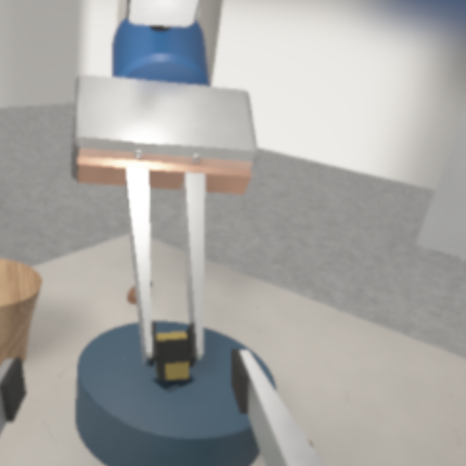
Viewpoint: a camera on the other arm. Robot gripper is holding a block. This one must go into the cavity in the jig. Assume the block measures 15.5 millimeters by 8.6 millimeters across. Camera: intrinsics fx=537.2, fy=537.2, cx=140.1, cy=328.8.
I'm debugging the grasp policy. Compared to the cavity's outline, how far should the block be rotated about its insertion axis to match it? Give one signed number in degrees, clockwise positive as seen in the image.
-35°
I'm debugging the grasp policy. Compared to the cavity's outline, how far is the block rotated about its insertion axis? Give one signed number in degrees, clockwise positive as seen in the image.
35°
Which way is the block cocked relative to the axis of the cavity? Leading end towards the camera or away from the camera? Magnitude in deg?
towards, 6°
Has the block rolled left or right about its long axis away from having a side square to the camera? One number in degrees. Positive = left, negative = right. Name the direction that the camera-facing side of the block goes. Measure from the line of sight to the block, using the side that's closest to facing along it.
-7
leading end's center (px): (172, 375)
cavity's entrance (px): (174, 379)
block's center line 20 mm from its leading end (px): (171, 339)
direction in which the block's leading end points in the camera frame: [0.05, 0.92, 0.39]
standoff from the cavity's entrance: 1.7 mm
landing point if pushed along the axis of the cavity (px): (171, 378)
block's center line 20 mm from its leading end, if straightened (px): (177, 342)
